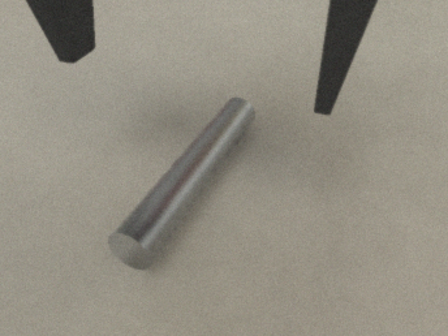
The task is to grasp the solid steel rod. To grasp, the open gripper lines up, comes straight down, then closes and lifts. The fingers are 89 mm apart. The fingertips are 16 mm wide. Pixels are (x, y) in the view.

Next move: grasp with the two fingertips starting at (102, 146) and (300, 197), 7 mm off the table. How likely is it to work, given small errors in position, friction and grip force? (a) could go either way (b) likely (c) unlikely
b
